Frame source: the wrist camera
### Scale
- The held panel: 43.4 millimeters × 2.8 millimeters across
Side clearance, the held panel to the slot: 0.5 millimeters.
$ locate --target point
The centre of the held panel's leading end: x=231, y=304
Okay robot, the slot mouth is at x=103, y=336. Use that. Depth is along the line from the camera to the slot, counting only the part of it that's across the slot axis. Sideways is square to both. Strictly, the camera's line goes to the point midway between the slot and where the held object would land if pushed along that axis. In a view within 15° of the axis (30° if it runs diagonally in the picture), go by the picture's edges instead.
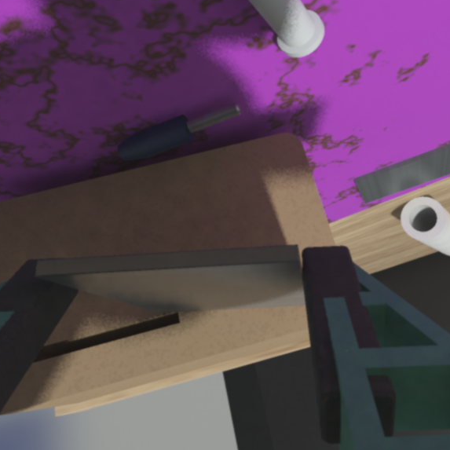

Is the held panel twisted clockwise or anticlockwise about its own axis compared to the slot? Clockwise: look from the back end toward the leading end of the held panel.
Clockwise
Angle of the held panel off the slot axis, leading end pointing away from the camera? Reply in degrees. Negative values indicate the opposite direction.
-3
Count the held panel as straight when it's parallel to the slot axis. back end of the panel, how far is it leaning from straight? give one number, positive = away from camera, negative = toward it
+3°
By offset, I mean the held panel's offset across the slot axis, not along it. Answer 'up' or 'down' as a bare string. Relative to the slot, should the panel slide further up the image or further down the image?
down
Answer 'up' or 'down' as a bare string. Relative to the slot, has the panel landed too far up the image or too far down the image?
up
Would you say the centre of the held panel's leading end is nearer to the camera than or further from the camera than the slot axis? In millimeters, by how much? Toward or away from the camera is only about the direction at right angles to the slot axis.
31.7 mm nearer
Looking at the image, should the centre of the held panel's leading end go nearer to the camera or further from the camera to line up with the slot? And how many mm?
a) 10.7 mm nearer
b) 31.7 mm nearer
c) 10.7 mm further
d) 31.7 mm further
d
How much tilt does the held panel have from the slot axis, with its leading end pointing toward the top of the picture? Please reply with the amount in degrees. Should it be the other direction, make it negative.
2
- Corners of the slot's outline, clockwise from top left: x=26, y=350, x=177, y=309, x=179, y=322, x=26, y=364
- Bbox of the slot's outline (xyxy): [26, 309, 179, 364]
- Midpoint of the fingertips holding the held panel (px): x=188, y=270
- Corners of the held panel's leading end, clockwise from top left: x=159, y=303, x=306, y=295, x=307, y=305, x=158, y=312
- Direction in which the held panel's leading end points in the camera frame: [0.09, 0.39, 0.92]
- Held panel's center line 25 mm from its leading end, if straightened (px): x=220, y=290
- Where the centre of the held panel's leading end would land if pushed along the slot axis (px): x=232, y=305
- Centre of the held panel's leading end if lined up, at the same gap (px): x=100, y=336
